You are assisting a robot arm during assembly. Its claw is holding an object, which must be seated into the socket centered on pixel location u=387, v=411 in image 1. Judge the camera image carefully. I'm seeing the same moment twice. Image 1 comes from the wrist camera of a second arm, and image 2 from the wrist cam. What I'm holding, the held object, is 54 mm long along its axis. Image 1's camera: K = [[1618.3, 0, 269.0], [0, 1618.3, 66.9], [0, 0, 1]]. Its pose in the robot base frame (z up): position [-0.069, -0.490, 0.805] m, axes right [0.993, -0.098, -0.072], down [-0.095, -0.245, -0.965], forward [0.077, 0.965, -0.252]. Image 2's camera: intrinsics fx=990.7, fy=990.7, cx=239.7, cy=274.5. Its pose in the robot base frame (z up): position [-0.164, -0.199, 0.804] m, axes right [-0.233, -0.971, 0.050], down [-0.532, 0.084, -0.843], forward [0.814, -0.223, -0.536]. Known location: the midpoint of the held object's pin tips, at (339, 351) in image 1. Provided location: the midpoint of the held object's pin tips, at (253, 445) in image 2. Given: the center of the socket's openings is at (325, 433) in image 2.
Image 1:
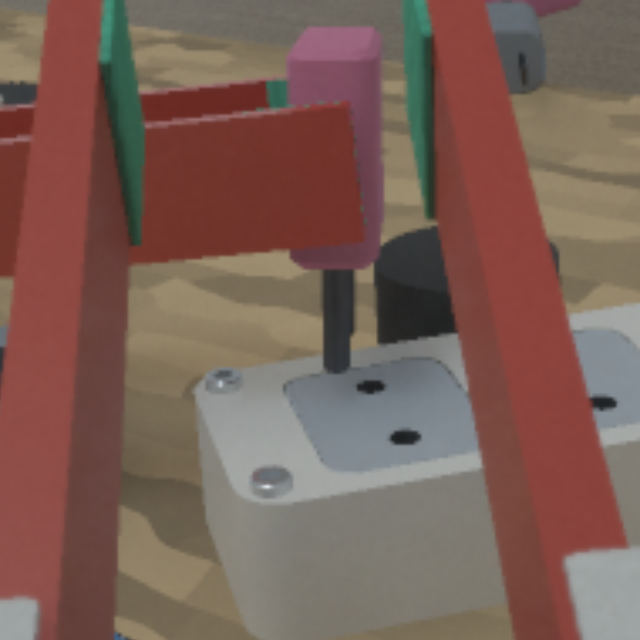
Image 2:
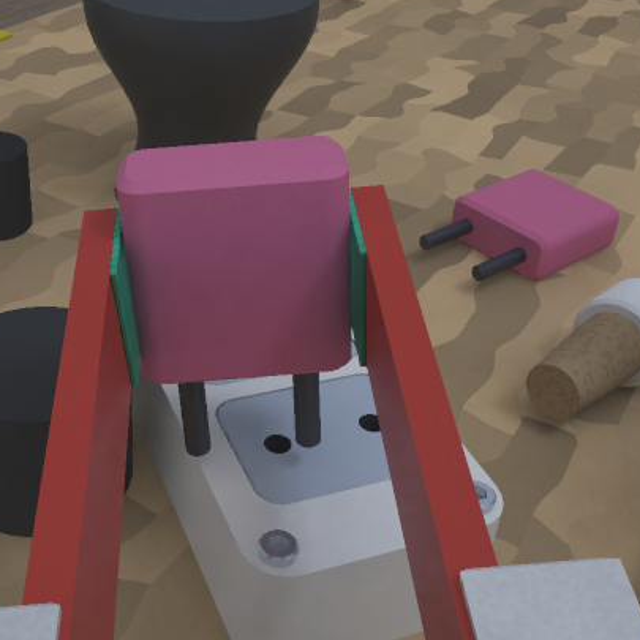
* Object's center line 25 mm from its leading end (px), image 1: (338, 208)
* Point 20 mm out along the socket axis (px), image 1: (380, 296)
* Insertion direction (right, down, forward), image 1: [0.07, 0.96, 0.25]
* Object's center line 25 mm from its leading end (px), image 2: (244, 324)
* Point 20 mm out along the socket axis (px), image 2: (336, 345)
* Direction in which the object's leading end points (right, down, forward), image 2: [0.07, 0.86, 0.50]
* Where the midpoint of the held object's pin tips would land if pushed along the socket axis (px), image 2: (252, 464)
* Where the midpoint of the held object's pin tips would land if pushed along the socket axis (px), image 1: (341, 374)
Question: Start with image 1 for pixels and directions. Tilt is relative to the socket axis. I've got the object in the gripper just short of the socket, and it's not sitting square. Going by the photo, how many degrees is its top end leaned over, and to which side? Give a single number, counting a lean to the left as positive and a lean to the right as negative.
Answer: -3°
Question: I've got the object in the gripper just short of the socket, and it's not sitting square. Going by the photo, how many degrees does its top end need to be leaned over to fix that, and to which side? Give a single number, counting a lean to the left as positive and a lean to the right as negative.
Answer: 3°
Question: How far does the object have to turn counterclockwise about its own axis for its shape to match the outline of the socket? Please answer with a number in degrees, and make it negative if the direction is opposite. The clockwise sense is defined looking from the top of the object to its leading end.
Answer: 18
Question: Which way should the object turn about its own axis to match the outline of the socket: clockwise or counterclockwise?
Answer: Counterclockwise
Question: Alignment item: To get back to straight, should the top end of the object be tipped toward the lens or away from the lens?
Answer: The top end should be tipped 6° toward the lens.
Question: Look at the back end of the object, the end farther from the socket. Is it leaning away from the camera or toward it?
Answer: Away
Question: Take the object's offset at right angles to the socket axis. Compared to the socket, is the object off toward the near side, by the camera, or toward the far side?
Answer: Toward the far side, 14.4 mm.
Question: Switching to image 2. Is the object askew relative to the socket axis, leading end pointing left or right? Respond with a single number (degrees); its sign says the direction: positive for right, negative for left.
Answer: 7
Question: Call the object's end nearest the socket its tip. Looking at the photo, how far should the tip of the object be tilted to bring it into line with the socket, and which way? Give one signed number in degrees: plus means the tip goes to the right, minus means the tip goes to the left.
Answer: -7°
